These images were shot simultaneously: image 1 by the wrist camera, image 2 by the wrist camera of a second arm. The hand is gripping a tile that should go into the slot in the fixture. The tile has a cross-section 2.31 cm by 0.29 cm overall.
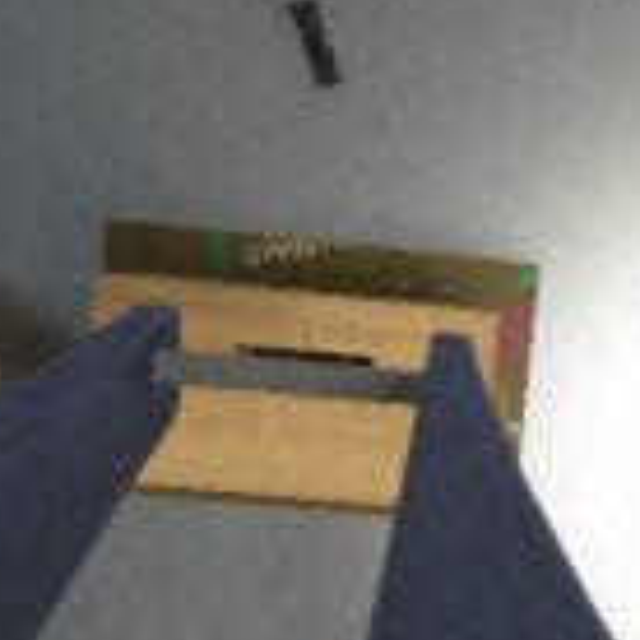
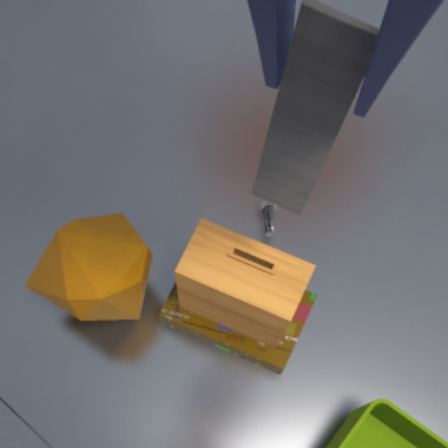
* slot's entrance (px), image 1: (303, 360)
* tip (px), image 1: (308, 371)
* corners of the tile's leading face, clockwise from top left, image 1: (224, 353), (393, 368), (391, 389), (222, 375)
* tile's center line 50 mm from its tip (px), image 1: (295, 375)
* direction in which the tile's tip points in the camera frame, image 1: [-0.14, 0.02, 0.99]
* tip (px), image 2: (276, 202)
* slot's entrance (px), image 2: (253, 258)
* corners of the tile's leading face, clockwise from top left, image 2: (253, 188), (302, 210), (300, 216), (251, 194)
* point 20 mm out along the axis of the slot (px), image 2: (258, 235)
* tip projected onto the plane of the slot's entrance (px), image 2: (262, 259)
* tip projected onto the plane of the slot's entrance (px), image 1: (331, 353)

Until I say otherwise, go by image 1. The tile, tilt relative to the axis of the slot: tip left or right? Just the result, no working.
left

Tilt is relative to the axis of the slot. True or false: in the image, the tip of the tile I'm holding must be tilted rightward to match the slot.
True

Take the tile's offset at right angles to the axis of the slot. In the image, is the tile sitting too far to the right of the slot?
Yes

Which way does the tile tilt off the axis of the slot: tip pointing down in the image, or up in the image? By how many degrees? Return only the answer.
down, 3.7 degrees

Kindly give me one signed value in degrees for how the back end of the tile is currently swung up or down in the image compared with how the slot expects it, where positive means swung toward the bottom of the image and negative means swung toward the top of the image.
-3.7°

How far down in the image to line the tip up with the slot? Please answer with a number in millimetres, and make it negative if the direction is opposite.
1.1

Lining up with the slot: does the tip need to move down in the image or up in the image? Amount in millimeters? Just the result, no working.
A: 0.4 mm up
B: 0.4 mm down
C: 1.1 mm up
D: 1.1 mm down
D

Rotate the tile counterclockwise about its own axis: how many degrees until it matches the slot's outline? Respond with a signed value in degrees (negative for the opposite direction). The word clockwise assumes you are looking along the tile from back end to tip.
-0.4
